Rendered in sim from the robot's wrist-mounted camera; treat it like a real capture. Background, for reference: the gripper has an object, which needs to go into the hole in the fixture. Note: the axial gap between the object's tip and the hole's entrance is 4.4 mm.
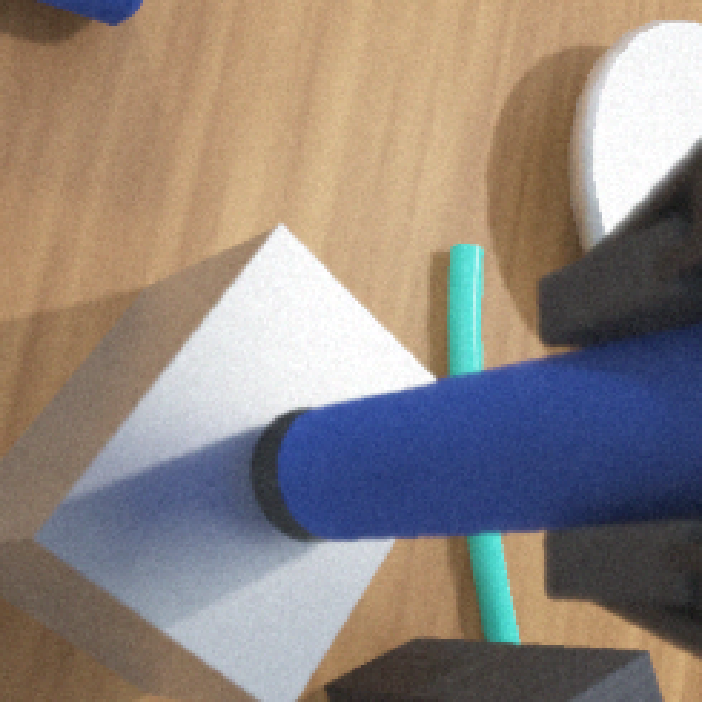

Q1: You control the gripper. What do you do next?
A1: It's lined up and straight, so push it straight in.
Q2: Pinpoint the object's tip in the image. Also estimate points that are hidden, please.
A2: (332, 473)
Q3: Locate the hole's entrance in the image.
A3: (314, 474)
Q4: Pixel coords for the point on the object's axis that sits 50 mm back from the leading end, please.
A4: (608, 437)
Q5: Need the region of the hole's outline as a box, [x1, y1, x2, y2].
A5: [250, 406, 373, 543]
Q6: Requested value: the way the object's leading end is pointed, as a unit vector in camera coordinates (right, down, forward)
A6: [-0.68, 0.04, 0.73]
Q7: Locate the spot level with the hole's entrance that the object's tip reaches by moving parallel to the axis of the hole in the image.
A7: (314, 475)
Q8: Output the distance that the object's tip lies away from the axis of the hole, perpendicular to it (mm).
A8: 0.1 mm
